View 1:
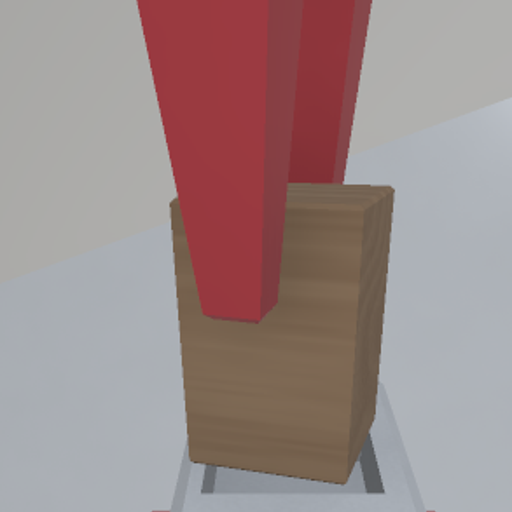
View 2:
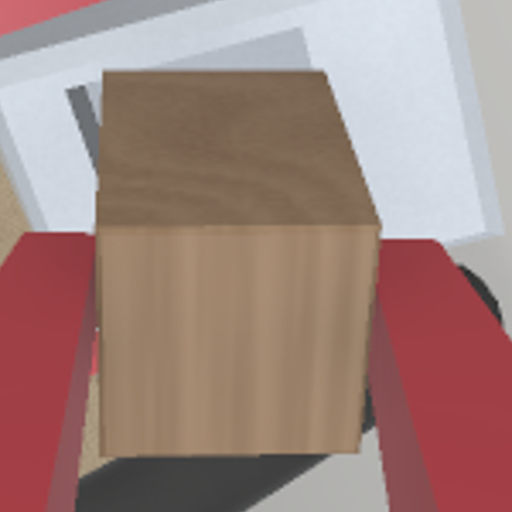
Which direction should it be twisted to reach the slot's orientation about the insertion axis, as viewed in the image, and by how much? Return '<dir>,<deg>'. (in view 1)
counterclockwise,17

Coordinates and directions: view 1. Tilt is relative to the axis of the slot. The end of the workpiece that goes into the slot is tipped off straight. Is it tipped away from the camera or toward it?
toward

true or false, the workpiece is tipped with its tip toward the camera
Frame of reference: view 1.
true
